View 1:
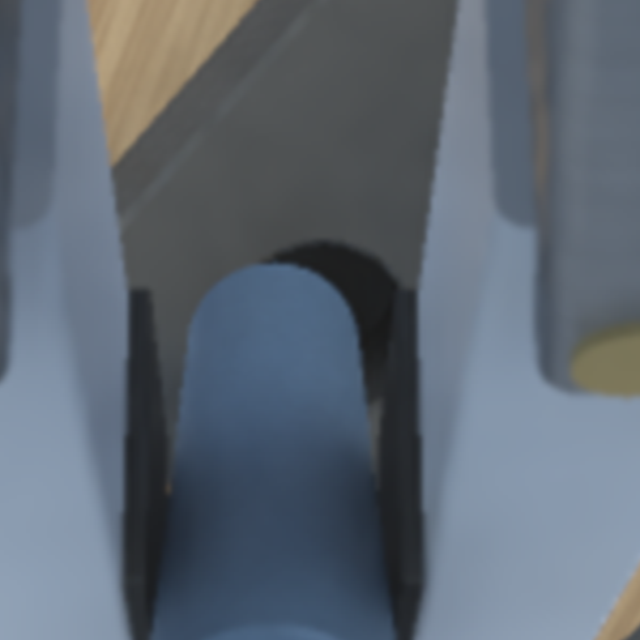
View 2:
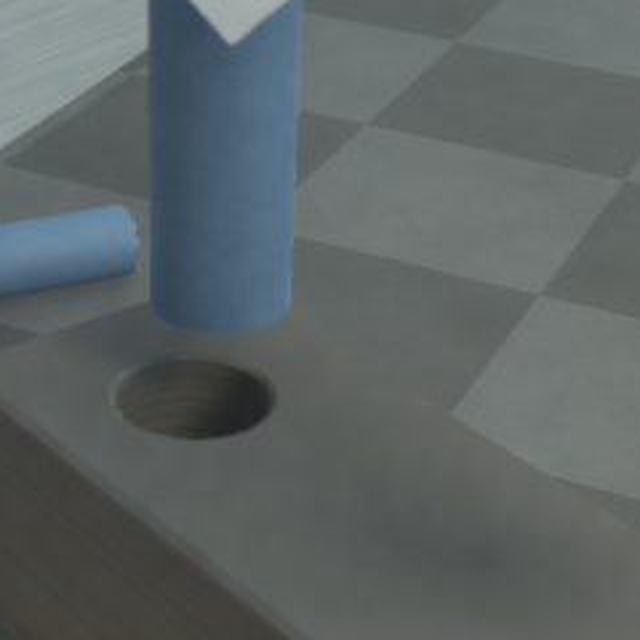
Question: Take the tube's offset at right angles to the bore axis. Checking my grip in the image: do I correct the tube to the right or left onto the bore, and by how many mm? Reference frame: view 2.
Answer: Left, 2 mm

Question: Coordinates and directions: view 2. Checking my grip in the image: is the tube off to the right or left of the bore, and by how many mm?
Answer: Right, 2 mm

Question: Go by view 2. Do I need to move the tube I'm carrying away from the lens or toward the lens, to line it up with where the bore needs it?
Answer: I need to move it toward the lens.
